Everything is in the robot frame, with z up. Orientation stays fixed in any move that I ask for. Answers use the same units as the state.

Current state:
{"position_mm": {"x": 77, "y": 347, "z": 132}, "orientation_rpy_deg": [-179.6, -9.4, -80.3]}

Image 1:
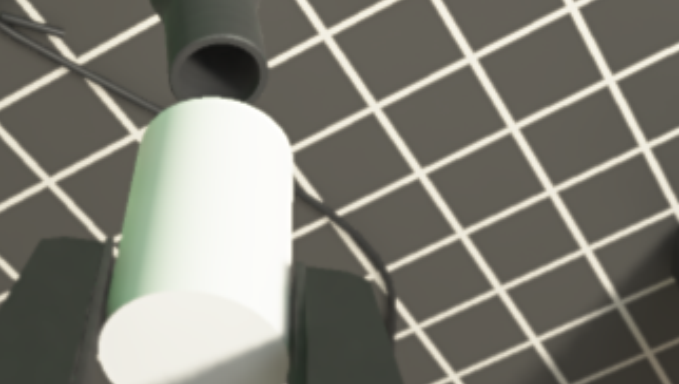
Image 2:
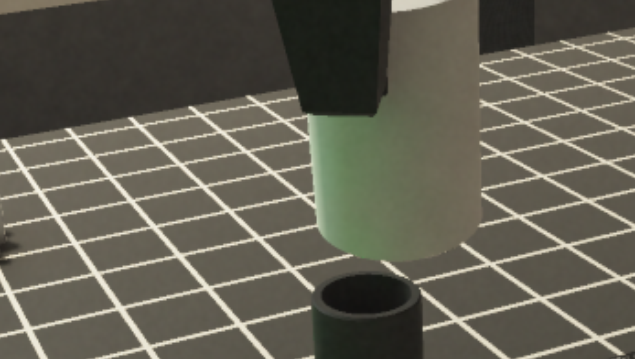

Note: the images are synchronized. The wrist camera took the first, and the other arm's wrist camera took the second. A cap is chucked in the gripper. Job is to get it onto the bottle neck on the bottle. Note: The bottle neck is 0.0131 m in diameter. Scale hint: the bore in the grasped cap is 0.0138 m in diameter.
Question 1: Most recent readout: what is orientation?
[-179.6, -9.4, -80.3]

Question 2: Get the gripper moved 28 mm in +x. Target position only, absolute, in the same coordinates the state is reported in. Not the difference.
{"x": 105, "y": 347, "z": 132}

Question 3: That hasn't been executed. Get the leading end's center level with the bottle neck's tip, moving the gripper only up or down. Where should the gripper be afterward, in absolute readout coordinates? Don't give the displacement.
{"x": 77, "y": 347, "z": 122}
